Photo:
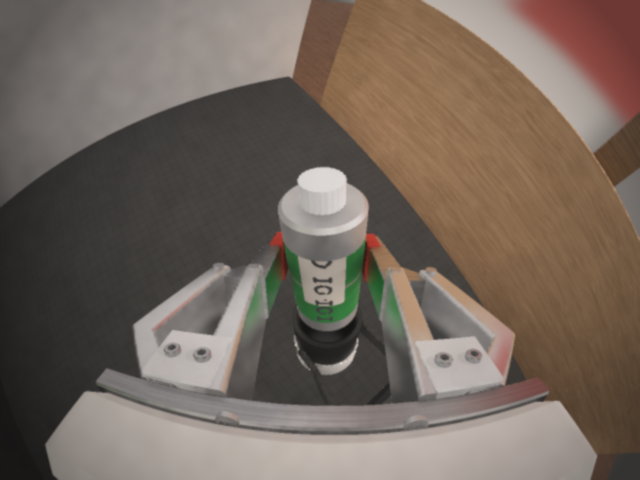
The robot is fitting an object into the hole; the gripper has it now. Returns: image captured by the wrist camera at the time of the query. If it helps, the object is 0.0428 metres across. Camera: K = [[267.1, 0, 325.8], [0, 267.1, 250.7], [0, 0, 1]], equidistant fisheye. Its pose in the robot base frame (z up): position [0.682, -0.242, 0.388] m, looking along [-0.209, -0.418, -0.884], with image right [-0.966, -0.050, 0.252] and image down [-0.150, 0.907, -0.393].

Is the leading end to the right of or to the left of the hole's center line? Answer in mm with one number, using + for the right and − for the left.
-0.4
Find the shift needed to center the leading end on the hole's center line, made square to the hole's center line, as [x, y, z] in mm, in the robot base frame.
[-0.8, -5.8, -1.8]
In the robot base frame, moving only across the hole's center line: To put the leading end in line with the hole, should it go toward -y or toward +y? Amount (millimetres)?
5.8 mm -y
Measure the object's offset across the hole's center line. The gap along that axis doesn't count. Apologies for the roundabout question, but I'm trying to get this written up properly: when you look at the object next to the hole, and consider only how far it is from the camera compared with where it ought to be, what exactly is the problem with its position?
It's too close to the camera
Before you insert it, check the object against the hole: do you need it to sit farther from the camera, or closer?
Farther
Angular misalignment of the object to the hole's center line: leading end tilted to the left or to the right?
Right
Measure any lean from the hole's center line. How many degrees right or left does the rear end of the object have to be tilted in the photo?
2° right.
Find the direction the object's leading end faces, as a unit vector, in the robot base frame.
[-0.28, 0.32, -0.91]
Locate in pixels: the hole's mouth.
(327, 315)
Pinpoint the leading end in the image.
(327, 305)
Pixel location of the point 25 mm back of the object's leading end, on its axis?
(326, 285)
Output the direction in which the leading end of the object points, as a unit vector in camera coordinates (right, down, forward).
[0.03, 0.69, 0.73]
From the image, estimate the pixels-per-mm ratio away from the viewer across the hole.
1.1
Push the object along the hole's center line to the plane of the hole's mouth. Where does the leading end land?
(326, 321)
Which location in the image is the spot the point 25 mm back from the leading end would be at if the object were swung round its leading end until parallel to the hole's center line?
(328, 285)
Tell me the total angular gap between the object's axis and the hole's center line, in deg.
2
